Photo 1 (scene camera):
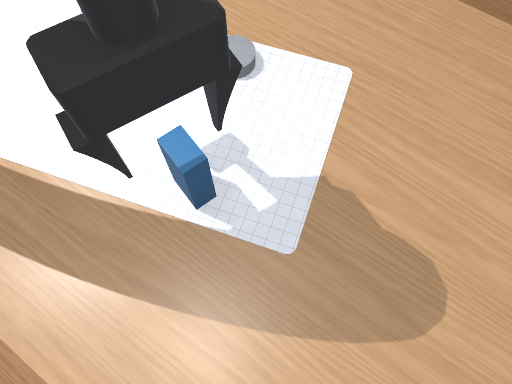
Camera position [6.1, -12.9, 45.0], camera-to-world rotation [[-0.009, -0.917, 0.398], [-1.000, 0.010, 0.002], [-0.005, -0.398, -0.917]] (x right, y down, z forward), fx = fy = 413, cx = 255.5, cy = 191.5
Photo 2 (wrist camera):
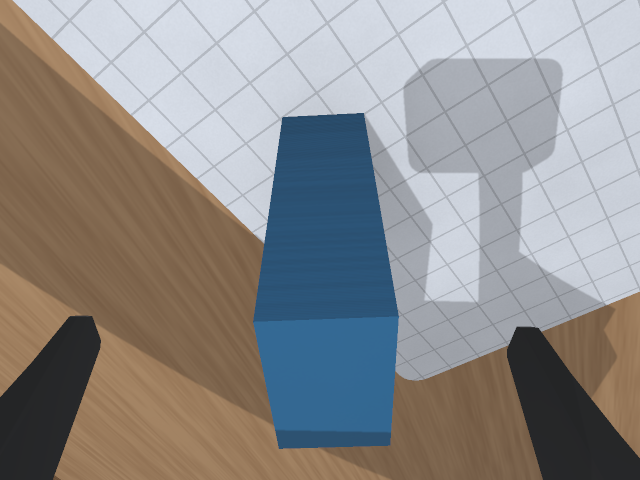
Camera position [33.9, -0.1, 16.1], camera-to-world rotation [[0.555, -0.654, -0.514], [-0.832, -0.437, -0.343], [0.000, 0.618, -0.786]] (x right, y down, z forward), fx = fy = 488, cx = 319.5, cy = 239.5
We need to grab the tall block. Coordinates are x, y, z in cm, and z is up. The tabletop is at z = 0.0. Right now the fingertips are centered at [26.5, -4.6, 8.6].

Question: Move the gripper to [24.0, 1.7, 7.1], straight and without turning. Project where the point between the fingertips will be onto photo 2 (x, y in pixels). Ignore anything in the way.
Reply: [25, 247]

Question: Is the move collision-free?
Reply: No.

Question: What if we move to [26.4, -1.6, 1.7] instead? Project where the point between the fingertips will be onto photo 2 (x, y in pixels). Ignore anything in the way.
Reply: [229, 137]

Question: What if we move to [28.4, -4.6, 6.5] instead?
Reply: [349, 225]

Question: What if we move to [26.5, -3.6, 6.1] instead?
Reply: [275, 247]
